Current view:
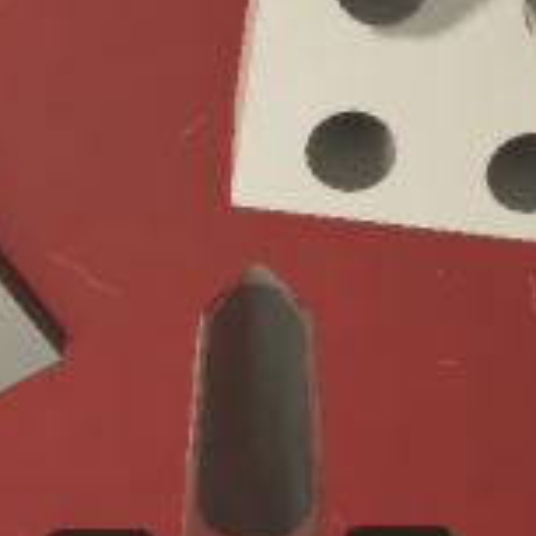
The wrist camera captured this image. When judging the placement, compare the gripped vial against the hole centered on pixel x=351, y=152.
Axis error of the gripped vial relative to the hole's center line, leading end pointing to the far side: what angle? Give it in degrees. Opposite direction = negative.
0
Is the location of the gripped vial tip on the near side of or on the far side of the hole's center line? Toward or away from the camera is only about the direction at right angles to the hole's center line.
Near side
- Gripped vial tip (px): [256, 275]
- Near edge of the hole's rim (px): [349, 111]
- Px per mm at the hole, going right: 6.3
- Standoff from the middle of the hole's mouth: 42.6 mm
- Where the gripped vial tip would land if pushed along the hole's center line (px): [257, 124]
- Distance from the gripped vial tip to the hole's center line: 15.6 mm
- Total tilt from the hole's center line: 0 degrees
